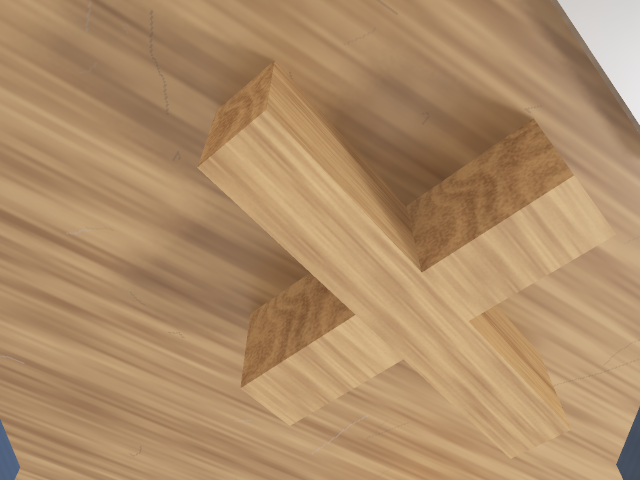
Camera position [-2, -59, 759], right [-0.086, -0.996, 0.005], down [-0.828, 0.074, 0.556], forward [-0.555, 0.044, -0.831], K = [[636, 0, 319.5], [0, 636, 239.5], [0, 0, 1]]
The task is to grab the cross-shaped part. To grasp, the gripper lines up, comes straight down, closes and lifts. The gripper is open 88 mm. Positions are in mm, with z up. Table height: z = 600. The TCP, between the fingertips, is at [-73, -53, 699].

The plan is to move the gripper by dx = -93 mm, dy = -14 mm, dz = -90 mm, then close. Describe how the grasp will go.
A finger hits the cross-shaped part on the way in.

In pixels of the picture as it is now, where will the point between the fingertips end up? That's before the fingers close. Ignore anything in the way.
[382, 393]

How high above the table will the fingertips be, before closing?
9 mm

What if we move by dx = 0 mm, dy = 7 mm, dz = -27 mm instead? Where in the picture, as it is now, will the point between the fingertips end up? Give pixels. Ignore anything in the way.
[276, 304]

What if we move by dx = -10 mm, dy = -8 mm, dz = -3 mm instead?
[373, 449]

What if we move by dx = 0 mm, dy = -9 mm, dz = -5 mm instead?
[382, 392]

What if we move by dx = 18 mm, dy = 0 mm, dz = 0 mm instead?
[305, 328]
